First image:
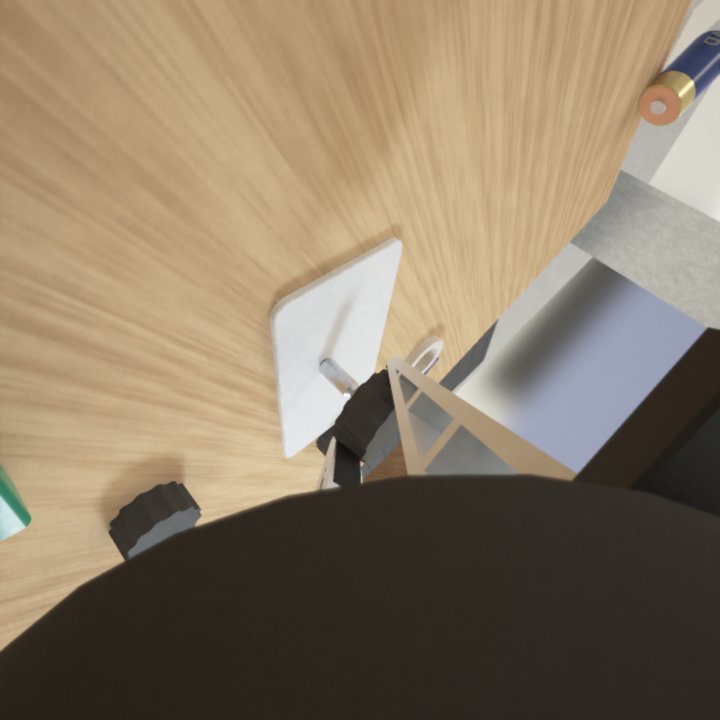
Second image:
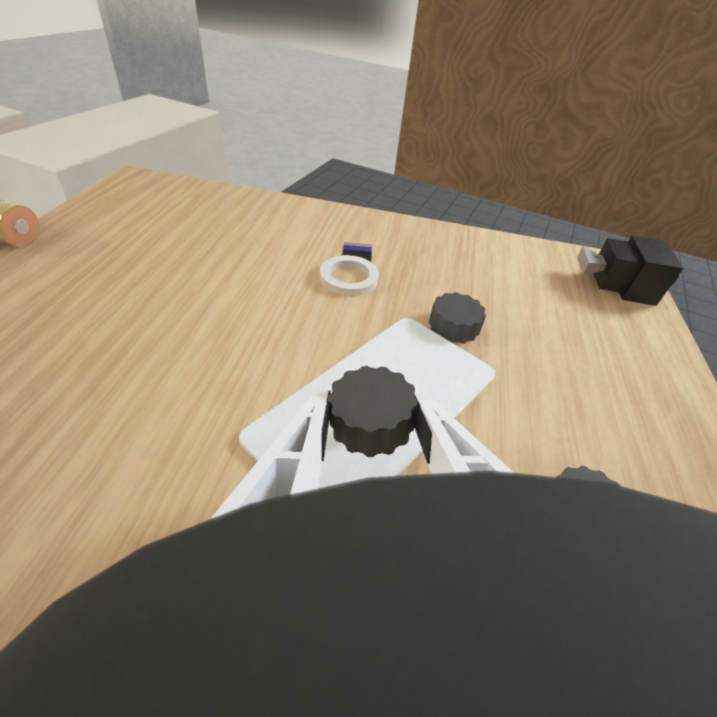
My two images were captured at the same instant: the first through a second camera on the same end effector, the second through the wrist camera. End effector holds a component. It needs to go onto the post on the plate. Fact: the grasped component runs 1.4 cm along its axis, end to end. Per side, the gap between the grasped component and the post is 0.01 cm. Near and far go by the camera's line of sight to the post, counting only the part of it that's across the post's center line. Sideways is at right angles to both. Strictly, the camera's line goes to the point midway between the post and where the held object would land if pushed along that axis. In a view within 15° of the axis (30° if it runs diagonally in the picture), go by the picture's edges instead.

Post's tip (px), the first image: [353, 392]
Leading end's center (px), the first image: [361, 404]
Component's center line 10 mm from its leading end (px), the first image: [382, 421]
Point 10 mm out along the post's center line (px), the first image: [370, 408]
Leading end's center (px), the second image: [372, 422]
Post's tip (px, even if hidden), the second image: [381, 395]
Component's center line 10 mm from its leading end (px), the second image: [372, 403]
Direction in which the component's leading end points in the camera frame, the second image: [0.01, 0.74, 0.67]
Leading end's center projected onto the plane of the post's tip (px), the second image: [368, 443]
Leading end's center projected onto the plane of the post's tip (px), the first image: [335, 379]
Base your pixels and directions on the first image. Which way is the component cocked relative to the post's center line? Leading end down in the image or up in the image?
Down
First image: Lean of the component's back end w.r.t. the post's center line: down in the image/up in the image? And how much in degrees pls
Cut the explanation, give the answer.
6.0° up
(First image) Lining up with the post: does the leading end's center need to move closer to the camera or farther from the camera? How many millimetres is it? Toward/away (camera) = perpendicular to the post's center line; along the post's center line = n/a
25.4 mm farther
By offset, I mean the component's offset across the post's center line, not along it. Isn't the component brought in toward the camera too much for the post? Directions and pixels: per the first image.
Yes
